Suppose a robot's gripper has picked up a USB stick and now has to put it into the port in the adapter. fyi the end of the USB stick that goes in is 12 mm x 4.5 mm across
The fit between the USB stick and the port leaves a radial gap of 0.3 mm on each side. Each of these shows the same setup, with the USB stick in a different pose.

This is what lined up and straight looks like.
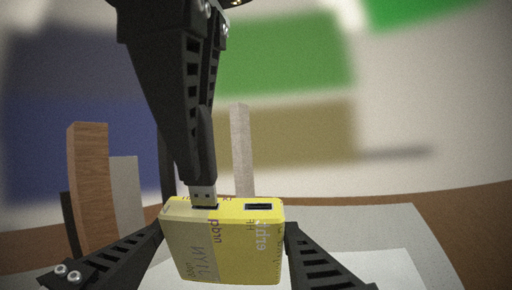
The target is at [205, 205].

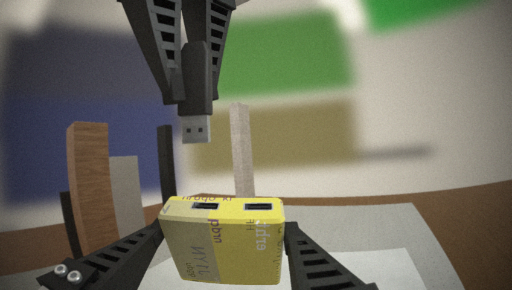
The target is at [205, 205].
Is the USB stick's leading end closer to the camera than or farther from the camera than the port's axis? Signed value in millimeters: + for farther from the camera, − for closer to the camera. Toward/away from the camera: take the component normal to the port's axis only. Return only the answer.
+4.5
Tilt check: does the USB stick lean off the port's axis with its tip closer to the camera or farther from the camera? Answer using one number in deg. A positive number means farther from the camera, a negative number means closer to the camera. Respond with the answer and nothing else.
-14
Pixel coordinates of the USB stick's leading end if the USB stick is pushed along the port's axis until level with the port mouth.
[204, 200]
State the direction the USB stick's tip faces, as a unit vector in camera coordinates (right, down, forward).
[0.03, 1.00, 0.08]
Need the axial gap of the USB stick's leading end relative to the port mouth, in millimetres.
29.7 mm

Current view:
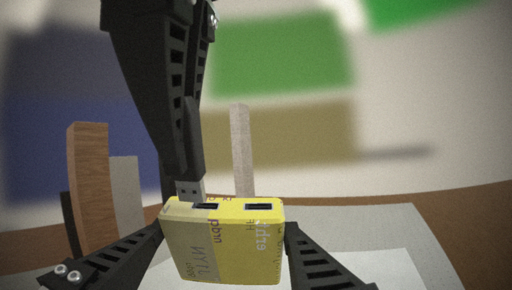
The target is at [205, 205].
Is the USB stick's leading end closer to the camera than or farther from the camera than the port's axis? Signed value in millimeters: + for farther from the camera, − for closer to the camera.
-2.0
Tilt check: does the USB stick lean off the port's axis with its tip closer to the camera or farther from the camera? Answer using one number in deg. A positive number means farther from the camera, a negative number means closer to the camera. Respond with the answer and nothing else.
0
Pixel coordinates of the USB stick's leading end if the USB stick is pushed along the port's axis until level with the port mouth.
[194, 210]
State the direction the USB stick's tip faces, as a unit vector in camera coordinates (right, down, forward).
[0.03, 0.95, 0.32]
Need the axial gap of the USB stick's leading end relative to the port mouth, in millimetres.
5.7 mm

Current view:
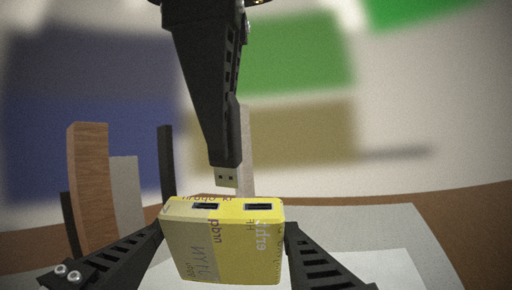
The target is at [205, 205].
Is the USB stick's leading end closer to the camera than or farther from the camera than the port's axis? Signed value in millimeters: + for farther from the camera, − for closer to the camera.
+7.6
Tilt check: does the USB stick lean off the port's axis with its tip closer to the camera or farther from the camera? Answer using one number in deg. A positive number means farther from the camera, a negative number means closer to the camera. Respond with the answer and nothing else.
0
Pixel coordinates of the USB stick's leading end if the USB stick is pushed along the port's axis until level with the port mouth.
[229, 194]
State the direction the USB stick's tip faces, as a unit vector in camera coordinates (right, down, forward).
[0.03, 0.95, 0.32]
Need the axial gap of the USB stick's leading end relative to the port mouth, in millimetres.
5.4 mm
